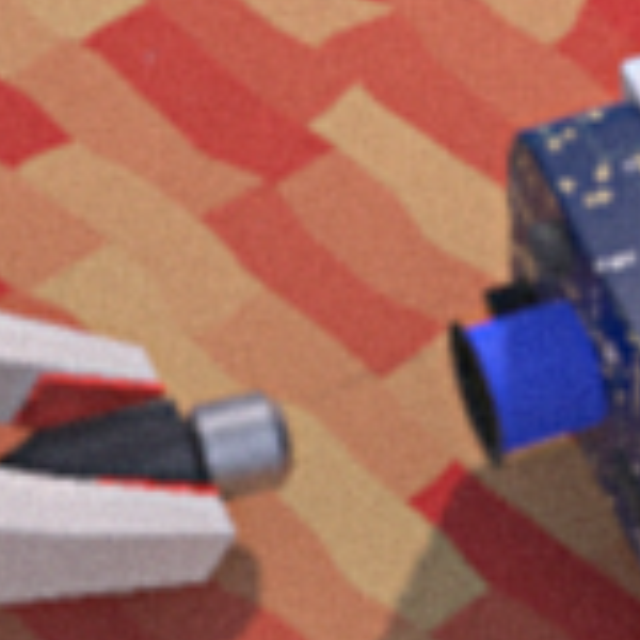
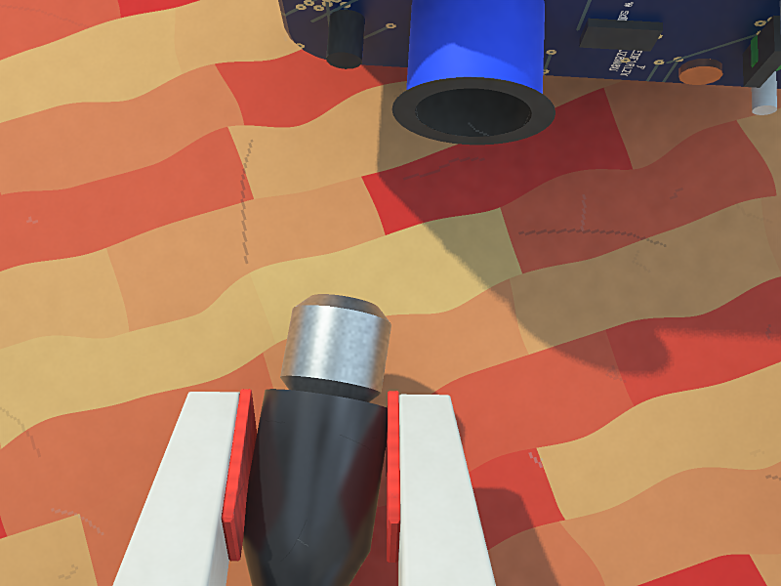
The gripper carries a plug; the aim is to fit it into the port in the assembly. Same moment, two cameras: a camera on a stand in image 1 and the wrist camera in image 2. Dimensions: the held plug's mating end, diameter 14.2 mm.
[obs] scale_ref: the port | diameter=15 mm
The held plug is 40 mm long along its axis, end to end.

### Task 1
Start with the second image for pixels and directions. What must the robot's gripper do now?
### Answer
Swing the plug's tail end 5° right, pivoting on its tip. Shift the plug 16 mm right and 17 mm towards the camera. Then push it straight in.

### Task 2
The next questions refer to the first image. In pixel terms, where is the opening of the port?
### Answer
(476, 394)

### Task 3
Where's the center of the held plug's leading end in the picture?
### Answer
(285, 435)

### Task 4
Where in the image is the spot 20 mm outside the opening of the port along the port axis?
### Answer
(336, 438)

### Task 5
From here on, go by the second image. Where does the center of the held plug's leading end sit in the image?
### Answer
(344, 303)

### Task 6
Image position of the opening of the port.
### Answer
(473, 113)

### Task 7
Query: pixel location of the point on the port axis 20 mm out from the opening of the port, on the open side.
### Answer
(466, 263)

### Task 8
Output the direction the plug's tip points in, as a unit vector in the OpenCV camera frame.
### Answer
[0.15, -0.97, 0.21]

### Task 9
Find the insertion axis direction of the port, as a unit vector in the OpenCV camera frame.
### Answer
[0.06, -0.97, 0.22]

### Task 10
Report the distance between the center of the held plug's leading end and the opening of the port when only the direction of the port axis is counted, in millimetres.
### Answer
22

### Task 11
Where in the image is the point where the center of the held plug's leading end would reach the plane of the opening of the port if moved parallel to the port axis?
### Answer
(355, 154)

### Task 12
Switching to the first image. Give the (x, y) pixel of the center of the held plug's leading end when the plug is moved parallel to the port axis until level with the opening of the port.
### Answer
(436, 388)

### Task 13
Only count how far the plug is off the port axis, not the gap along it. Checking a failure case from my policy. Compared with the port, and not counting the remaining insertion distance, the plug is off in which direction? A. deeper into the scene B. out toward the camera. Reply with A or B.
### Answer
A

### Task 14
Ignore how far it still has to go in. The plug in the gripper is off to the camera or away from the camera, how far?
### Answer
Away from the camera, 23 mm.

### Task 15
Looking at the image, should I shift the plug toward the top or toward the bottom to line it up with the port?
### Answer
Shift it toward the bottom of the image.

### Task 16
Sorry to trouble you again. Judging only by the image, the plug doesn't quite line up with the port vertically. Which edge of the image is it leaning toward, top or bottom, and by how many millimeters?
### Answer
Top, 2 mm
